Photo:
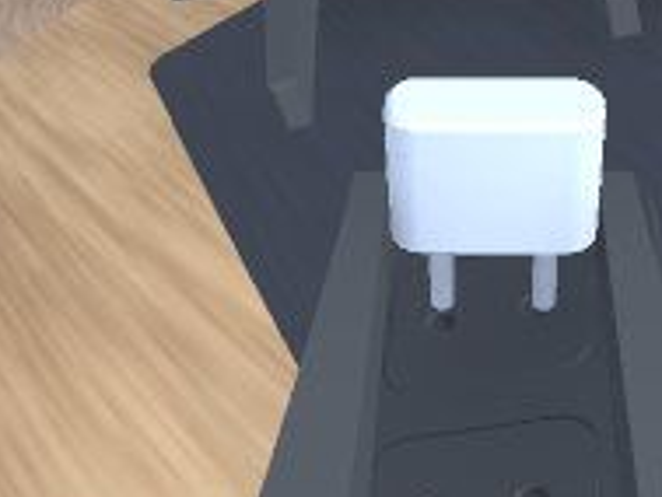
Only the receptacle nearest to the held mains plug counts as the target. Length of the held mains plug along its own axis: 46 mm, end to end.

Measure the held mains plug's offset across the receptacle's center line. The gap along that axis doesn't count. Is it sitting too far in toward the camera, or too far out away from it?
Too far in toward the camera

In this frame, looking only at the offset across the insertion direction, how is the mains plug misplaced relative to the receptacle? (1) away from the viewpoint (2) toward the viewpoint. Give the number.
2

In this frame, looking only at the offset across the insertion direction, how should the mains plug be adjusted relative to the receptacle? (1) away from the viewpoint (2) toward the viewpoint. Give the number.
1

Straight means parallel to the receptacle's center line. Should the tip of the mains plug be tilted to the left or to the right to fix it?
The tip should be tilted to the right.

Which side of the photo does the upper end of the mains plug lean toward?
The right.

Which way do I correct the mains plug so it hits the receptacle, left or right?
left

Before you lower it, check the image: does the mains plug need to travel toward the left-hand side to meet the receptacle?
Yes
